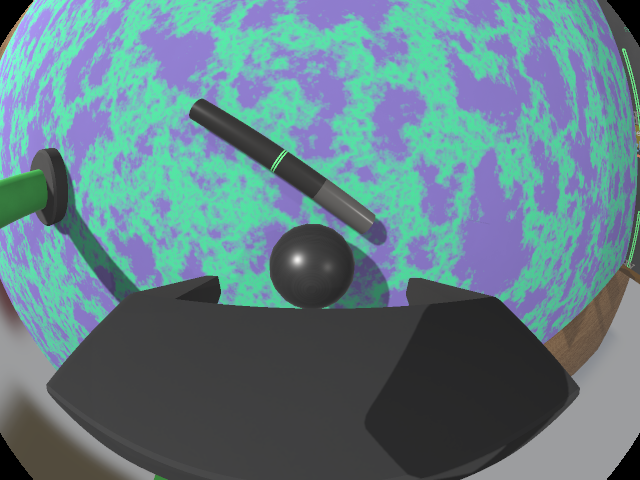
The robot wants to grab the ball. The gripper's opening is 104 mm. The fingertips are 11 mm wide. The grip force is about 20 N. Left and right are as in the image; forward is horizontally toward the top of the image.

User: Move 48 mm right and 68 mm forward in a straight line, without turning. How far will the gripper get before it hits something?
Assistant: All the way
